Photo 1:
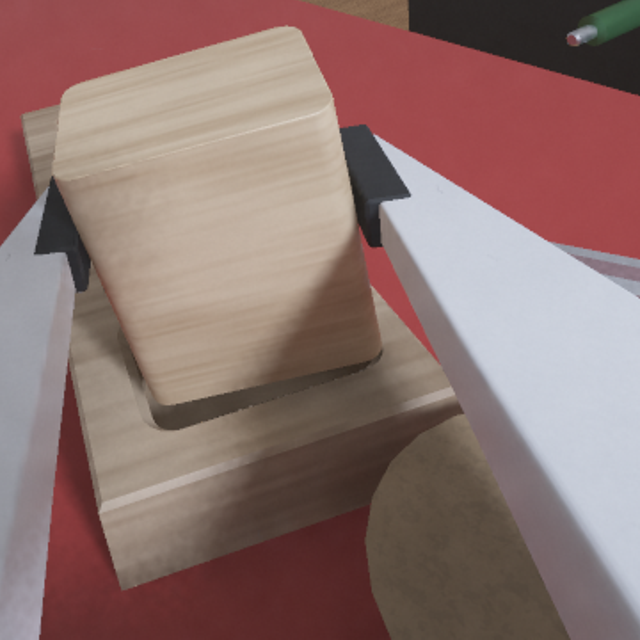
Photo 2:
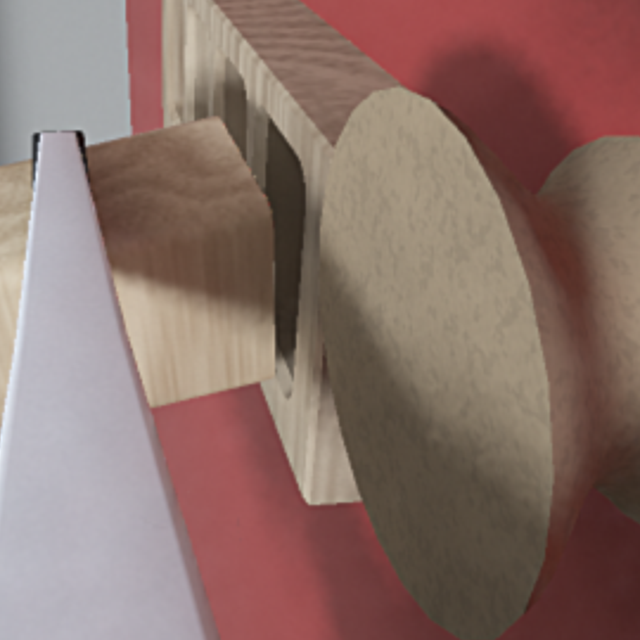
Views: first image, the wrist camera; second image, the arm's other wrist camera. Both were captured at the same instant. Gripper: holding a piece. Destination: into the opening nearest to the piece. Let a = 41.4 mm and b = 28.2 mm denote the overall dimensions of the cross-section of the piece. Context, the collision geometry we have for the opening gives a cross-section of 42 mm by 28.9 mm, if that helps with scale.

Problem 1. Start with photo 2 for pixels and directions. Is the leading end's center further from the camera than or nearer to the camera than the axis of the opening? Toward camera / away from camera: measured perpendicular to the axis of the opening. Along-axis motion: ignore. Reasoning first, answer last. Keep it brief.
Photo 2: leading end at [245, 248], opening at [272, 249]
Photo 1: leading end at [255, 322], opening at [242, 338]
Let g be the gap along the axis, d the offset away from photo 2's camera, and s the offset downward in photo 2
s ≈ -0.5 mm
In photo 2 it looks 4.5 mm out along the axis: 0.97 g + 0.24 d = 4.5
In photo 1 it looks 2.8 mm across the axis (right is positive): -0.7 d - 0.72 s = 2.8
Solving: g = 5.5 mm, d = -3.5 mm
Answer: nearer

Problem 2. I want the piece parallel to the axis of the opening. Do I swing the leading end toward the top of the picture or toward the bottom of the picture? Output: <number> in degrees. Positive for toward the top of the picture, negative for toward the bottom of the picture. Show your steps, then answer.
Leading end at [245, 248]
30 mm back along its center line: [77, 288]
If it were straight, that would be at [72, 259]
The difference has a component of 29.3 px toward the bottom of the picture
At about 5.86 px/mm, that's 29.3 / 5.86 = 5.0 mm
Its tail end leans asin(5.0 / 30) = 10° that way, so its leading end points toward the top of the picture
Answer: -10

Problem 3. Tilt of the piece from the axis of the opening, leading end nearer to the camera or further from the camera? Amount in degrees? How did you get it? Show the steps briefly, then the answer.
If it were straight, the piece would be seen about 78° from end-on
It's seen about 78° from end-on
Its tail end leans 78 - 78 = 0°
Answer: 0°

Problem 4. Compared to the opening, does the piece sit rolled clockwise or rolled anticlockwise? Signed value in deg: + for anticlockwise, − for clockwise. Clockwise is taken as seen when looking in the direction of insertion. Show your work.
Across its leading end, its midline runs from [220, 197] to [275, 306]
Matched to the opening, that would run from [221, 211] to [274, 291]
So it's rolled about 13° clockwise
Answer: -13
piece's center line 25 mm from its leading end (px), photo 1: [223, 223]
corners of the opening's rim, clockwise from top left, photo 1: [123, 324], [311, 267], [379, 355], [156, 427]
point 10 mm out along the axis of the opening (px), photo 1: [235, 297]
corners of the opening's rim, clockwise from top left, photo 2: [257, 109], [303, 176], [288, 397], [249, 303]
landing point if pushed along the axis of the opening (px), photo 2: [277, 246]
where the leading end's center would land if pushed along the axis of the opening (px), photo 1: [258, 344]
